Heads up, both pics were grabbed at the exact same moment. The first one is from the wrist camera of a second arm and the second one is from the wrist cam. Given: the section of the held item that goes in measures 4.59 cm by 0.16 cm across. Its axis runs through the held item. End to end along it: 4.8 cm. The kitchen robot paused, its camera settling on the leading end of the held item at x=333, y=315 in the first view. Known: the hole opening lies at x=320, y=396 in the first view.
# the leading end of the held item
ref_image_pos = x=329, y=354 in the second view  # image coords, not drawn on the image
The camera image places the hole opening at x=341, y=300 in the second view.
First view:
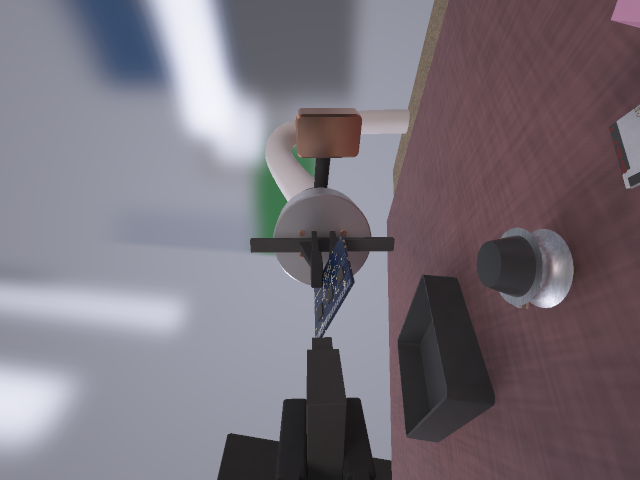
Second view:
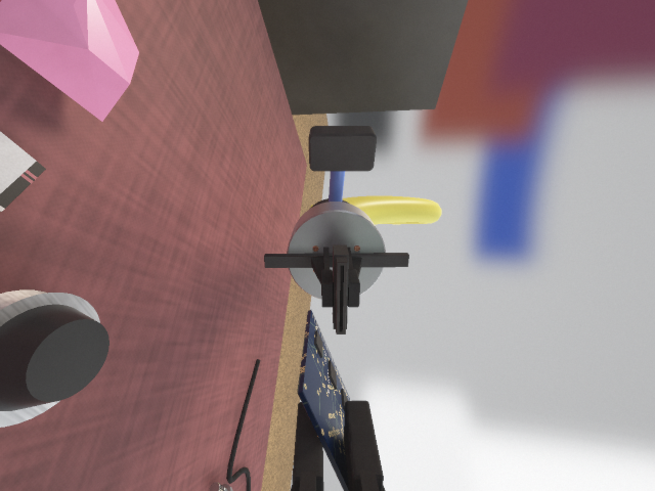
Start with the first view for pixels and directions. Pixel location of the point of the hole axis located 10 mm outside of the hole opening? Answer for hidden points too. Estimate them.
x=319, y=372
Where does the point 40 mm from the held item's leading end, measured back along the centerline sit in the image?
x=328, y=269
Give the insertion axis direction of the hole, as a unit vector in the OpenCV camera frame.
[0.02, 0.32, -0.95]
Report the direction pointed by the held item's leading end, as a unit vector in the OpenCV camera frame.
[0.02, 0.47, -0.88]
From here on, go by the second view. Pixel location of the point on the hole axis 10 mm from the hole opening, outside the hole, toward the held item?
x=342, y=310
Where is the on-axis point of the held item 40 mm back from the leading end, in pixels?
x=332, y=436
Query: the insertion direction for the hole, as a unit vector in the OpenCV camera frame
[0.00, -0.33, 0.94]
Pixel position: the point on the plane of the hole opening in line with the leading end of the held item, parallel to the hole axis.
x=327, y=299
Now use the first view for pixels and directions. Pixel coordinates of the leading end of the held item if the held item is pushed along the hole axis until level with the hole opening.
x=345, y=395
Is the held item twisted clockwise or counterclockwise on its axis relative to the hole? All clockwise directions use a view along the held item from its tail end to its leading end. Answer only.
counterclockwise
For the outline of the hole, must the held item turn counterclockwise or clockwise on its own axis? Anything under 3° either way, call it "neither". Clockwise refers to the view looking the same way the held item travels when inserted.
clockwise
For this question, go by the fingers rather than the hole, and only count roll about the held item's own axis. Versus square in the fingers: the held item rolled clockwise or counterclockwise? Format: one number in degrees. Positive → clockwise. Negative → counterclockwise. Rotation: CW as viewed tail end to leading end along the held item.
-21
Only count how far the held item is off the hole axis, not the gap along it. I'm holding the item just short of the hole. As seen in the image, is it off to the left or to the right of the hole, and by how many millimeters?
To the right, 8.5 mm
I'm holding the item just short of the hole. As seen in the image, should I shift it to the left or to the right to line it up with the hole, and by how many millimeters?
To the left, 8.5 mm
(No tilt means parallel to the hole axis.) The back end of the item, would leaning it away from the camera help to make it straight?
Yes
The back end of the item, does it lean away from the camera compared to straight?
No
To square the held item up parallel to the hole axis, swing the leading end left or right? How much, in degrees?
right, 1°
